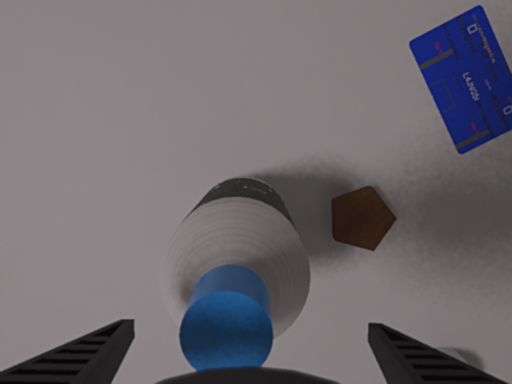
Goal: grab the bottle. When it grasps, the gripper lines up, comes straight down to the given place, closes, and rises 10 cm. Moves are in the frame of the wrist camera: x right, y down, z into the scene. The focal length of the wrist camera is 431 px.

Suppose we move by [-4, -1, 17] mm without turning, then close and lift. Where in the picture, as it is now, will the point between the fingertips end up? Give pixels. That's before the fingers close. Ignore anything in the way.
[242, 313]

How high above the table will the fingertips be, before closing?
153 mm

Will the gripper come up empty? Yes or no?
No
